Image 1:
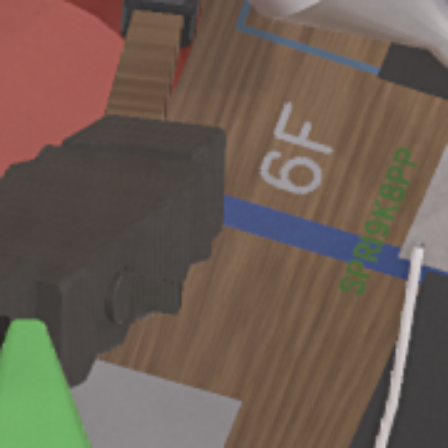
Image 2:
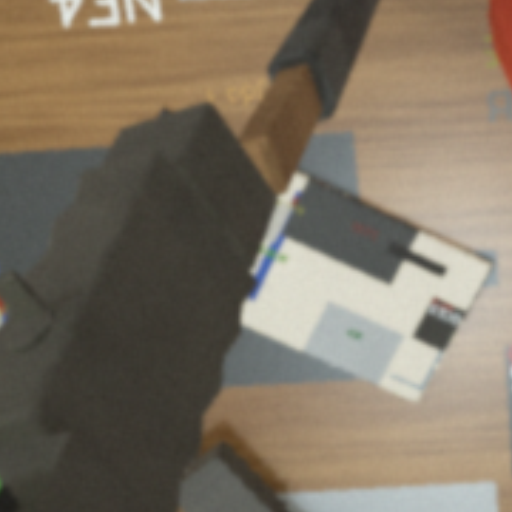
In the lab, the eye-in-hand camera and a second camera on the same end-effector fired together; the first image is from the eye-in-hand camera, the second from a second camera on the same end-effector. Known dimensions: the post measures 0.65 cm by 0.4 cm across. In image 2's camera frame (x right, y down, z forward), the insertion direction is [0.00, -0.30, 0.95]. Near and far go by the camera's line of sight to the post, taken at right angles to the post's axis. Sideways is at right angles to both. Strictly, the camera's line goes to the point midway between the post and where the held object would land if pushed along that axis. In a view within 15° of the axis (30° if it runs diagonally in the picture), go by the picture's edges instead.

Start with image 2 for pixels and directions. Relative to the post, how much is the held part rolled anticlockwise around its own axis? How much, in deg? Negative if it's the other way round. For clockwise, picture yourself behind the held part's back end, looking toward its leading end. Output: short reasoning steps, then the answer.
Across its leading end, its midline runs from (163, 113) to (235, 213)
Matched to the post, that would run from (171, 111) to (228, 215)
So it's rolled about 7° anticlockwise
Answer: +7
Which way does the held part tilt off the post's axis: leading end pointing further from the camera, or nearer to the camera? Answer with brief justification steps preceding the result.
If it were straight, the held part would be seen about 22° from end-on
It's seen about 44° from end-on
Its back end leans 44 - 22 = 22° further from the camera, so its leading end points nearer to the camera
Answer: Nearer
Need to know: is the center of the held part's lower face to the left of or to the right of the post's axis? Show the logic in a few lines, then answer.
Leading end at (200, 164), post at (258, 172)
Gap along the axis ≈ 7.5 mm
Pushed straight on, it lands at (216, 141)
Its miss has a component of 51.9 px to the left
Scale that way ≈ 9.97 px/mm
Offset = 51.9 / 9.97 = 5.2 mm
Answer: Left
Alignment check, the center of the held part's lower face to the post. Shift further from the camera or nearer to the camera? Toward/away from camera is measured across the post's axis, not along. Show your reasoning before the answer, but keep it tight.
Image 2: leading end at (200, 164), post at (258, 172)
Image 1: leading end at (163, 172), post at (126, 154)
Let g be the gap along the axis, d the offset away from image 2's camera, and s the offset to the right in image 2
s ≈ -5.2 mm
In image 2 it looks 1.8 mm out along the axis: 0.37 g + 0.93 d + 0.05 s = 1.8
In image 1 it looks 1.0 mm out along the axis: 0.52 g - 0.56 d + 0.65 s = 1.0
Solving: g = 7.6 mm, d = -0.8 mm
Answer: Further
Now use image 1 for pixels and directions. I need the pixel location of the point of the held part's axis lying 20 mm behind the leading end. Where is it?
(72, 240)
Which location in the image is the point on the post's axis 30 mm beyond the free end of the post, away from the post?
(81, 342)
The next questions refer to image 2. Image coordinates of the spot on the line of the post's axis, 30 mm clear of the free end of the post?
(193, 296)
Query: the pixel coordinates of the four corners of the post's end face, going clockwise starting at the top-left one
(234, 151), (263, 143), (281, 193), (252, 201)
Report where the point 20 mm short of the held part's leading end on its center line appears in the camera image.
(133, 317)
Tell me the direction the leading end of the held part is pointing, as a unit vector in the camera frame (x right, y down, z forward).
[0.11, -0.62, 0.78]
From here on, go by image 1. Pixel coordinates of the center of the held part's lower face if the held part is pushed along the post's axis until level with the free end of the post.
(170, 134)
